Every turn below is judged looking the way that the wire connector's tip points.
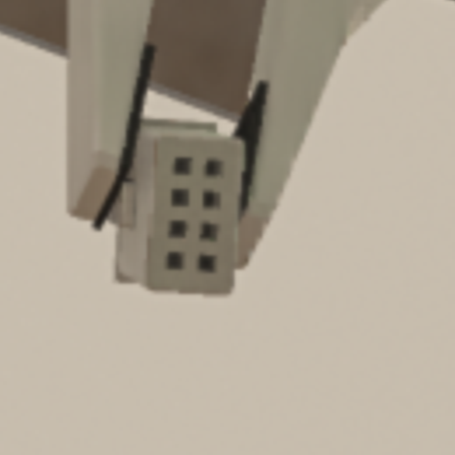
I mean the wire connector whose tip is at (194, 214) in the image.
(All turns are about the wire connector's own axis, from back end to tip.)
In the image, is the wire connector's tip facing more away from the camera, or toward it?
toward

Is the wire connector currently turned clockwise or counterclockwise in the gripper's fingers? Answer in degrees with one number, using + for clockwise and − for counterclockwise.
+13.8

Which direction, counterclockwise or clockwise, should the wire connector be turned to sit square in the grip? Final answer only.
counterclockwise
